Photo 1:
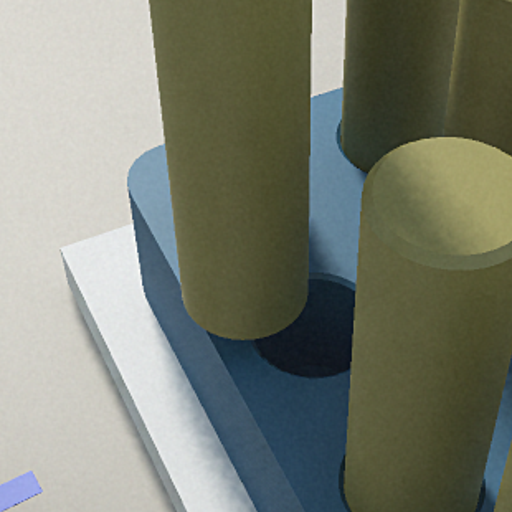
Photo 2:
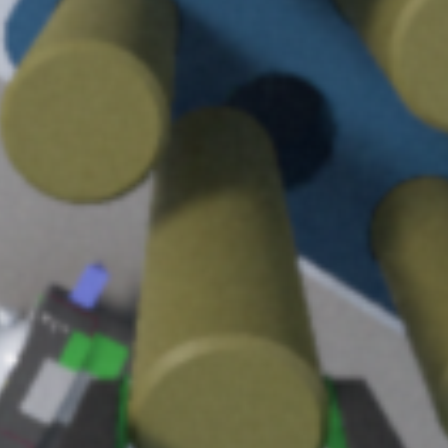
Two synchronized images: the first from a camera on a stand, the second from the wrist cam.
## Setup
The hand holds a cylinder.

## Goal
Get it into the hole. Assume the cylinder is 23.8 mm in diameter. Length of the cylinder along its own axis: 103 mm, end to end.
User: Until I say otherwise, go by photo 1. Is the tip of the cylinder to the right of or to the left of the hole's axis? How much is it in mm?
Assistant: Left, 13.1 mm
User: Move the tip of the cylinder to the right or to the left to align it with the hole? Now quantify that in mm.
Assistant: Right, 13.1 mm
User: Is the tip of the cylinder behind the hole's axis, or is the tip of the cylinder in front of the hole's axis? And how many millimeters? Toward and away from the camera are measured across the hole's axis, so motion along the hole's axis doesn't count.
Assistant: Behind, 2.8 mm
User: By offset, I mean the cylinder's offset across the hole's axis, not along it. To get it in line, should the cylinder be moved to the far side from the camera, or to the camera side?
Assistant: To the camera side, 2.8 mm.
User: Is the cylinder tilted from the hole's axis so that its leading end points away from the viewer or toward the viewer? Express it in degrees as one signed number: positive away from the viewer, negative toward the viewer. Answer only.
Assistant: 0
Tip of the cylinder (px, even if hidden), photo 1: [245, 294]
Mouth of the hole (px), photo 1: [314, 323]
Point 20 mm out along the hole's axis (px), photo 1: [315, 255]
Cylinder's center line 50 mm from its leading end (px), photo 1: [235, 94]
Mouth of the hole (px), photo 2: [277, 132]
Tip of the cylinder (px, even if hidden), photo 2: [215, 162]
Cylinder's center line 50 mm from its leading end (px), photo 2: [220, 258]
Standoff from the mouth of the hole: 5.9 mm
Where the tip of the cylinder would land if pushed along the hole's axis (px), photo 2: [214, 153]
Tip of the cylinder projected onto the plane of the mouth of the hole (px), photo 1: [246, 313]
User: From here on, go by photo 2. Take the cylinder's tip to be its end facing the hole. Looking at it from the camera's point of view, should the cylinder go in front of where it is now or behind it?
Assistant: front
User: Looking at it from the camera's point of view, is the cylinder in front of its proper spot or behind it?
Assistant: behind
